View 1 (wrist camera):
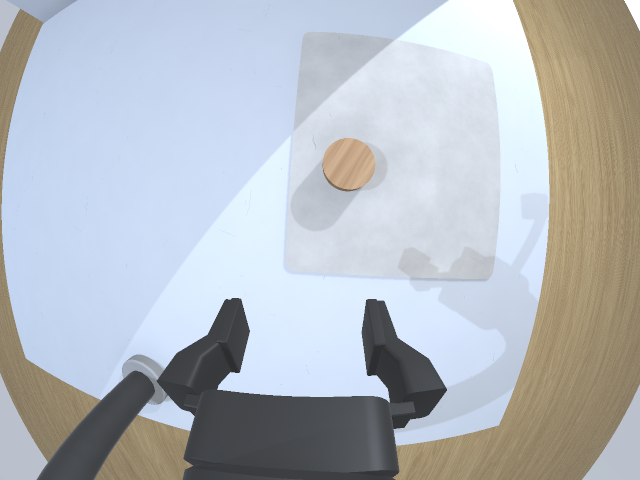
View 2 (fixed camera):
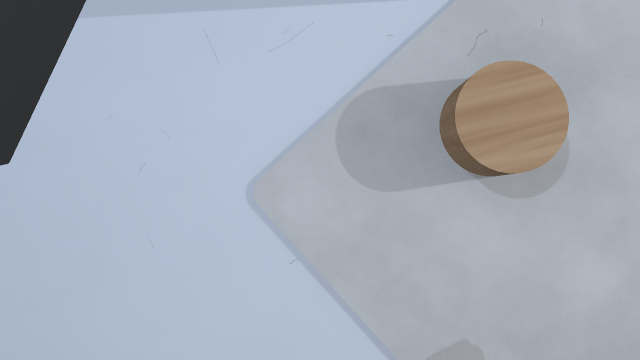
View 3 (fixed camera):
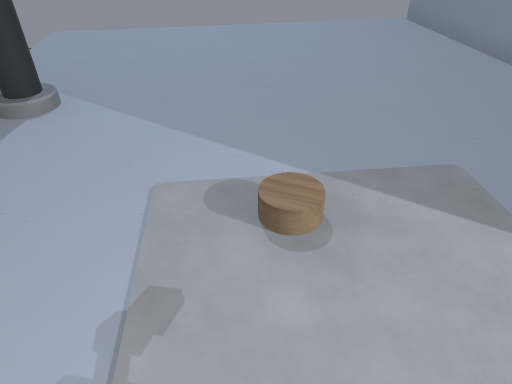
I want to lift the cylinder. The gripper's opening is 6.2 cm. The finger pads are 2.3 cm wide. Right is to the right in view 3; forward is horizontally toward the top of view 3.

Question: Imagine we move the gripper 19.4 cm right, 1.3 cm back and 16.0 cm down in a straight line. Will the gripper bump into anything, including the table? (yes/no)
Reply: no
